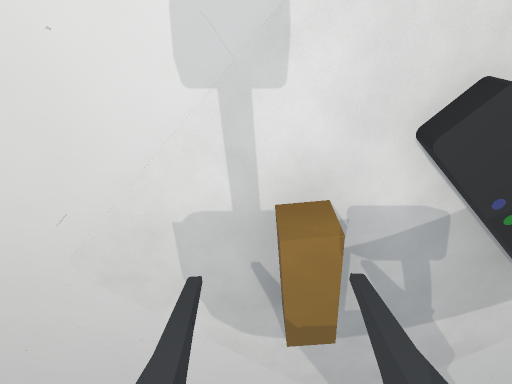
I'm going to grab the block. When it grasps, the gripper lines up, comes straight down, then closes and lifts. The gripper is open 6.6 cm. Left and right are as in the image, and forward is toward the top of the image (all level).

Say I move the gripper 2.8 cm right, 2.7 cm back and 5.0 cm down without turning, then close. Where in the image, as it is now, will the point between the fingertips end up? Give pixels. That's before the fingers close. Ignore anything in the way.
(311, 246)

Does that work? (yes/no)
yes

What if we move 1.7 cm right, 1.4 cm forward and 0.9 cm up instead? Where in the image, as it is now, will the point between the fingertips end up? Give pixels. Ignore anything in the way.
(322, 270)

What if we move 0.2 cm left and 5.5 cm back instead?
(268, 346)
